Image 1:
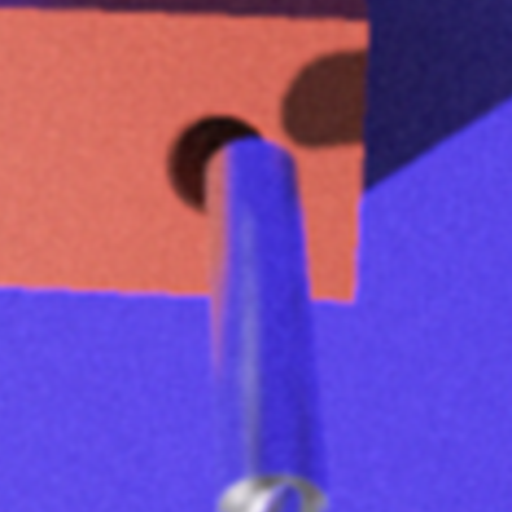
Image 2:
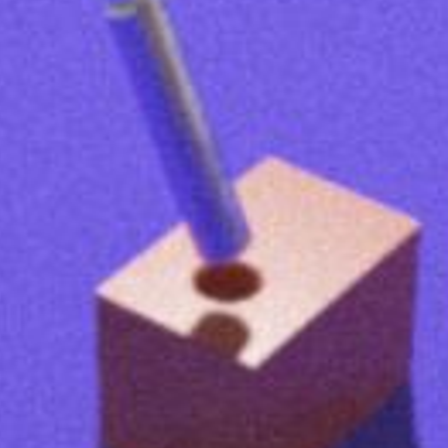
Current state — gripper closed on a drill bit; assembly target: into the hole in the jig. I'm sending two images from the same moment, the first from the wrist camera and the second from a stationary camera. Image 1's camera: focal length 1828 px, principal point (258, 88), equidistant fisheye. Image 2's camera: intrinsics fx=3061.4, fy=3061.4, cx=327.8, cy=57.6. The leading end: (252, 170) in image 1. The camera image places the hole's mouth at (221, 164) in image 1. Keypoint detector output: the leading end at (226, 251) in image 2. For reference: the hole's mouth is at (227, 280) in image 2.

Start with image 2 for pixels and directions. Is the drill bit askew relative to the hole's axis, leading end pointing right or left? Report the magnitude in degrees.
right, 19°

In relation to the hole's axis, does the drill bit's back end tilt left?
yes

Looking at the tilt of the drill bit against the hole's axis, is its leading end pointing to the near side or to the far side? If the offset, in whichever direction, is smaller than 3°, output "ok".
near side

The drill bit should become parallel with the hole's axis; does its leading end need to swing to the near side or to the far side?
far side

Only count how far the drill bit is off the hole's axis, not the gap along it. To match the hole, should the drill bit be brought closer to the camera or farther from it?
Farther
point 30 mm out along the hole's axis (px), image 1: (199, 307)
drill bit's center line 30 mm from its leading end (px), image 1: (270, 469)
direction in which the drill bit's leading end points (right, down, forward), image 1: [-0.04, -0.59, 0.81]
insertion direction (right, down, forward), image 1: [0.03, -0.26, 0.96]
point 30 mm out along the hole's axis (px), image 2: (231, 71)
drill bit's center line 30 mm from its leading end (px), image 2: (143, 29)
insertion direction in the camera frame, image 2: [-0.03, 0.84, 0.55]
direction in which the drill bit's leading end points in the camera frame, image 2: [0.30, 0.87, 0.40]
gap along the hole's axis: 6.7 mm
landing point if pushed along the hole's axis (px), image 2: (226, 297)
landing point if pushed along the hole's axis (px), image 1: (255, 144)
